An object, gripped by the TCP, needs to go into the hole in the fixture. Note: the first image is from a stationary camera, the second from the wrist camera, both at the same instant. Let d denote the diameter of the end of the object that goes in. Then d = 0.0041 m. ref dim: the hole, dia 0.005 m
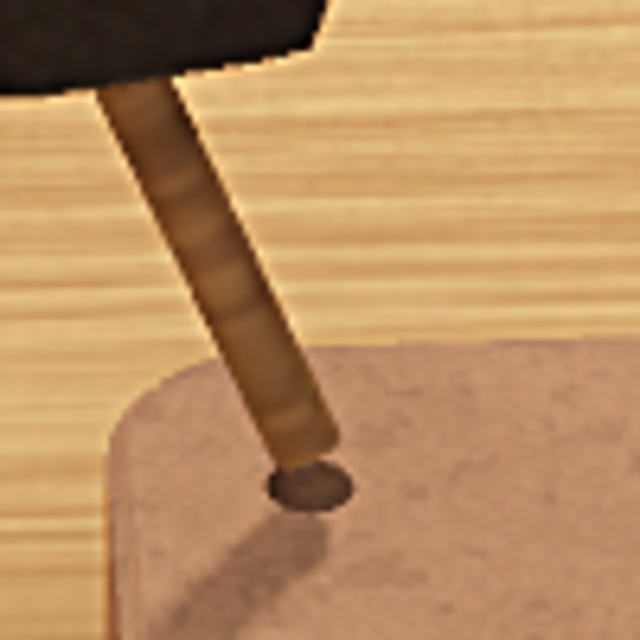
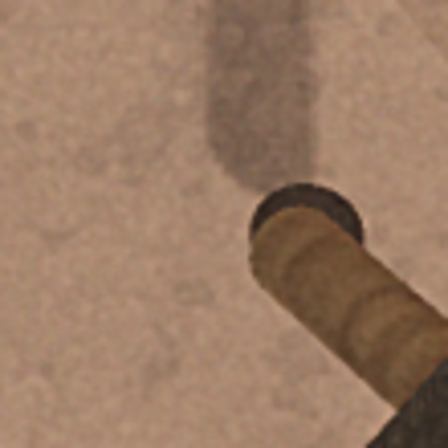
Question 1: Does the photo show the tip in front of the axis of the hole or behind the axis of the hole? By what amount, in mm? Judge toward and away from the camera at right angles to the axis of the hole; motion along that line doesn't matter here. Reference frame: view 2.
in front, 1 mm
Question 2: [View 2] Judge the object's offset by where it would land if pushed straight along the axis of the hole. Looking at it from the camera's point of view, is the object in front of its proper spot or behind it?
front
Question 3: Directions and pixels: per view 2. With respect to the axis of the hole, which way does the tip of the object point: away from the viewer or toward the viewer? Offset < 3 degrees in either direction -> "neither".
away
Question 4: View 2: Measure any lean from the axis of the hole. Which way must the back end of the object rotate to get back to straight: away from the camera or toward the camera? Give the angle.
Away from the camera, 10°
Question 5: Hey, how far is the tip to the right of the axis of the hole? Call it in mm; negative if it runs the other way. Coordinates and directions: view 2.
0
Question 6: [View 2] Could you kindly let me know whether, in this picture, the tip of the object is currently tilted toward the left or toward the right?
The tip is tilted toward the left.
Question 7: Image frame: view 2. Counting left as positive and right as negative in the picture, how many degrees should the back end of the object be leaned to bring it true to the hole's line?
26°
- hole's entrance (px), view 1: (309, 486)
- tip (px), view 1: (307, 449)
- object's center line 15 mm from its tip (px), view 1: (197, 220)
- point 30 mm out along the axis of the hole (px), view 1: (330, 29)
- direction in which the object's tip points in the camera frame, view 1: [0.44, 0.82, 0.37]
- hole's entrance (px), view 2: (306, 235)
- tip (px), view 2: (294, 252)
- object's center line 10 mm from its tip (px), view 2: (389, 335)
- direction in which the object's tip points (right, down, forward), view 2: [-0.47, -0.32, 0.82]
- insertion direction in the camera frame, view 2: [-0.01, -0.43, 0.90]
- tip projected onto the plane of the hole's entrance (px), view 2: (301, 219)
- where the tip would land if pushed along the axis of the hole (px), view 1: (305, 494)
